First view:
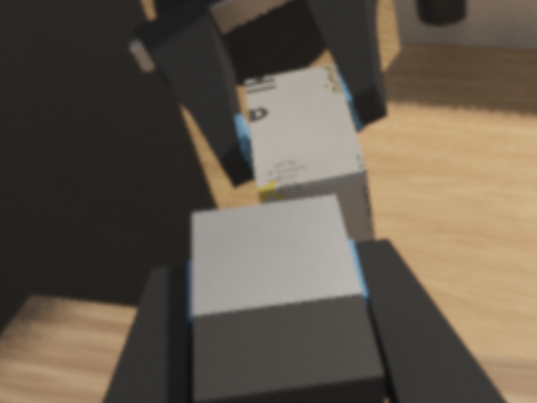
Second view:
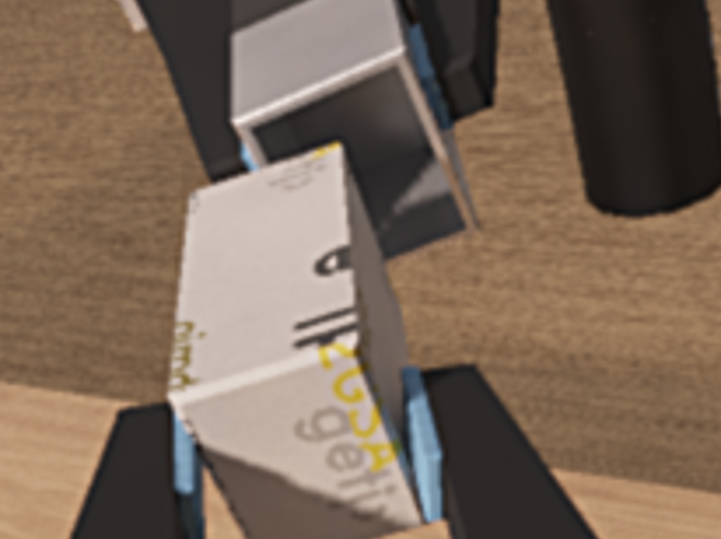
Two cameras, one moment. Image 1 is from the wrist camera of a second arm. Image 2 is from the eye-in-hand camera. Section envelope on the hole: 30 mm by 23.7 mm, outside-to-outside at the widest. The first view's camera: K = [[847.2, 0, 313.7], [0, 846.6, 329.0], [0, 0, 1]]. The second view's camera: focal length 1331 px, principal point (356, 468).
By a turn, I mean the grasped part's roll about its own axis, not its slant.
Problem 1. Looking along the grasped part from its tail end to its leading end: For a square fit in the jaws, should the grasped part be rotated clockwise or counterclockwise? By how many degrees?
clockwise, 14 degrees
